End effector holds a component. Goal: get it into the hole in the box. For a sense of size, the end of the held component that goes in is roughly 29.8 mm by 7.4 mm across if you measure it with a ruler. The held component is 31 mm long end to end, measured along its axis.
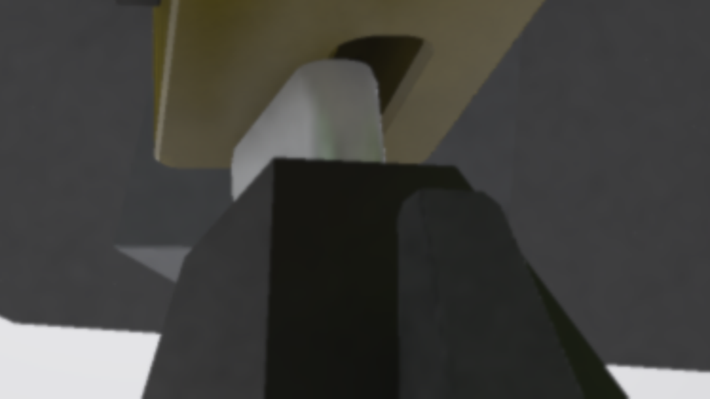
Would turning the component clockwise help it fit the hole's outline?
No.
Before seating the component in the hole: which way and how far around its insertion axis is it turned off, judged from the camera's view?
clockwise 9°
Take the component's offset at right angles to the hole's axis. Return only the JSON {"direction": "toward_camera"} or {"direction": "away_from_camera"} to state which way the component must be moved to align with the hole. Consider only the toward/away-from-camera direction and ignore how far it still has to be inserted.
{"direction": "toward_camera"}
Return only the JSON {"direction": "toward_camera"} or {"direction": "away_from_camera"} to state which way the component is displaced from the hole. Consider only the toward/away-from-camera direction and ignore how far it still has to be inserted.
{"direction": "away_from_camera"}
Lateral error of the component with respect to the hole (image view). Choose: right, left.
Left
